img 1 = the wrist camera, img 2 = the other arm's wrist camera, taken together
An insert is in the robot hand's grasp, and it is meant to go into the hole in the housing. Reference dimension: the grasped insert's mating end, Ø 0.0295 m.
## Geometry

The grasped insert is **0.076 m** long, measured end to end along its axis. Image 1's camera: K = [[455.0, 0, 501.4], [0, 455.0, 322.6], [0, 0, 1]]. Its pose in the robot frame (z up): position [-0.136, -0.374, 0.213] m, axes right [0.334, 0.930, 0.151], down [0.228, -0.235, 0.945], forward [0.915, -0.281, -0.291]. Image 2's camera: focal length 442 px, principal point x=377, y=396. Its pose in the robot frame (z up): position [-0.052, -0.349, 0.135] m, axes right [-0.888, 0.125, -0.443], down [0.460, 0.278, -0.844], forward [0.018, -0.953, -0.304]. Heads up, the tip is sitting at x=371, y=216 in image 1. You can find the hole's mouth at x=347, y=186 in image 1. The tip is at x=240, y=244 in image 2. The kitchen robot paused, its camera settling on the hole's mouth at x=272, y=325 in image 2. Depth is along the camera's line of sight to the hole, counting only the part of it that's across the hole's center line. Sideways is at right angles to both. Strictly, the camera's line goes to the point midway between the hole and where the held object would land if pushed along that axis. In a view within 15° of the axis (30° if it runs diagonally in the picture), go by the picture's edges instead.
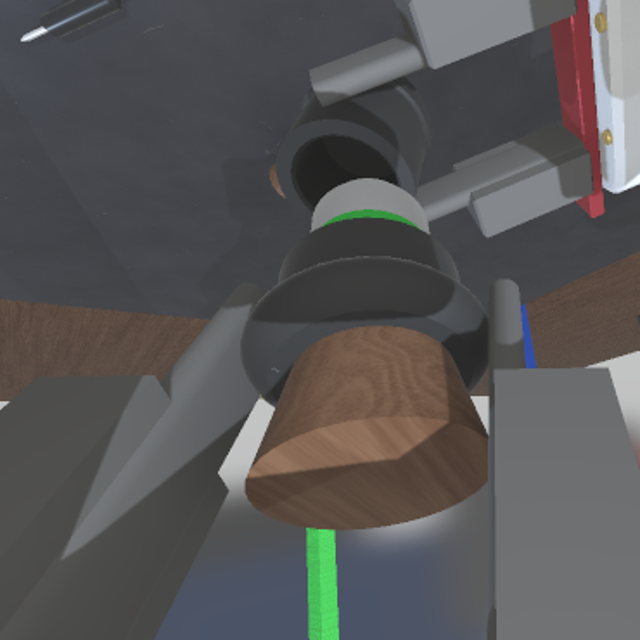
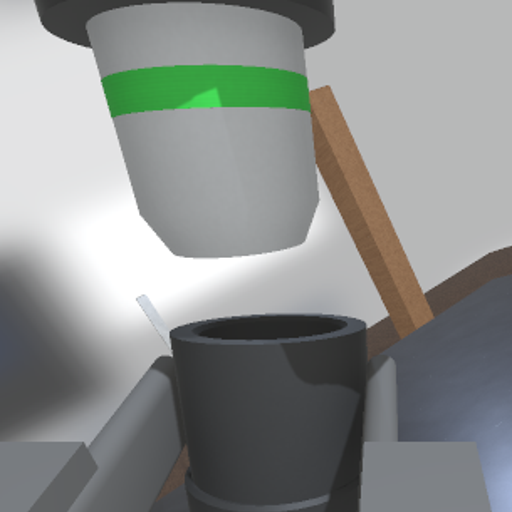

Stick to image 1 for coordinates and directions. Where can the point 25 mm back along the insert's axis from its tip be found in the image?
x=373, y=276
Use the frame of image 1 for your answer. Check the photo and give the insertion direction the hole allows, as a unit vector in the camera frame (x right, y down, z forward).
[-0.02, -0.74, 0.67]
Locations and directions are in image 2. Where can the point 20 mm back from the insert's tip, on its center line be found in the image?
x=215, y=112
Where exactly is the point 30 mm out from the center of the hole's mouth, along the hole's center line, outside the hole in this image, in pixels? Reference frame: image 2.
x=259, y=168
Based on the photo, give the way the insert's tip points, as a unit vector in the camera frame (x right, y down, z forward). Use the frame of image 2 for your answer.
[0.05, 0.88, 0.48]
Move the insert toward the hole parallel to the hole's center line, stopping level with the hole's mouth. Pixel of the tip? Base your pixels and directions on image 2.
x=249, y=334
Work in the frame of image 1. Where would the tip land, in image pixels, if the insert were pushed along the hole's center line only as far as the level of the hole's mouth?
x=381, y=184
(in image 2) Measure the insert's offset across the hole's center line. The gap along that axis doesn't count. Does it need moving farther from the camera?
Yes.
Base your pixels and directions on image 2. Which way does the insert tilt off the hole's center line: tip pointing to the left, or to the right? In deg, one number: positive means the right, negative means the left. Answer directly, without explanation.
4.9
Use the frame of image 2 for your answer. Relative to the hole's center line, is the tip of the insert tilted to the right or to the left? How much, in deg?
4.9° right
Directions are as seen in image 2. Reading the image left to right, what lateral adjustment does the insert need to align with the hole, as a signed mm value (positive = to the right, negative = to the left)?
+4.5 mm
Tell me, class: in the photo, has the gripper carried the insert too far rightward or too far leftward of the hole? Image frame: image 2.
It has carried it too far leftward.
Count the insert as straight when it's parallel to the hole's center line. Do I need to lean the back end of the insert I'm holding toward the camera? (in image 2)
No.
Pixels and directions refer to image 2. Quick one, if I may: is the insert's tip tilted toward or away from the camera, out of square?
Away
